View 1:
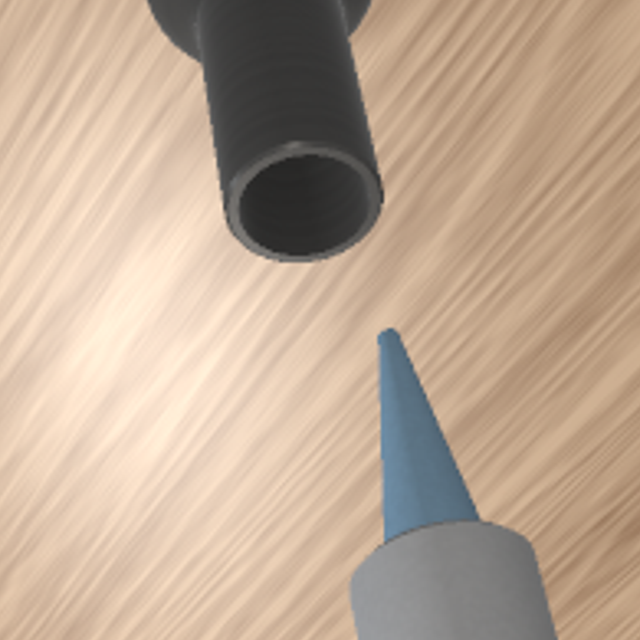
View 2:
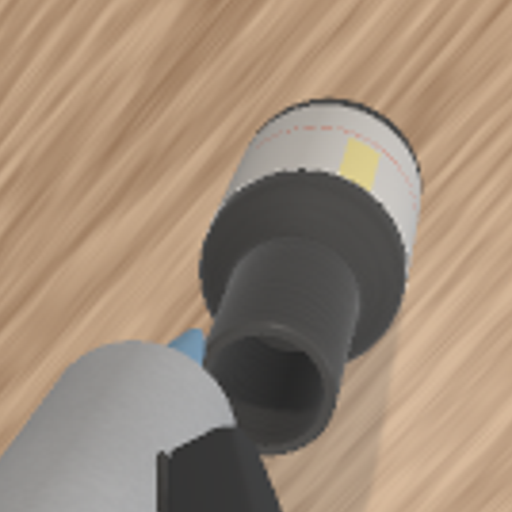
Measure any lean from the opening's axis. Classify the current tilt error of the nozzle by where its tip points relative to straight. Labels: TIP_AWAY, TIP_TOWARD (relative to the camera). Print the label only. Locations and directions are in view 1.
TIP_TOWARD
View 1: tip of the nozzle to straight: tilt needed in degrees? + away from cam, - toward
+4.1°
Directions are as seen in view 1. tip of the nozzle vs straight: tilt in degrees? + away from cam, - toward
-4.1°
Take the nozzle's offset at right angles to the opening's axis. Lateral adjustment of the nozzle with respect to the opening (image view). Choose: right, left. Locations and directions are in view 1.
Left
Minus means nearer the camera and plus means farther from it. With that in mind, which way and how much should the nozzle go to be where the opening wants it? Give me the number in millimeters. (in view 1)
-9.7 mm
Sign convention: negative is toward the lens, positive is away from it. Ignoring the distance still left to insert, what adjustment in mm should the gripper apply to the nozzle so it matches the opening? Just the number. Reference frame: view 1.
-9.7
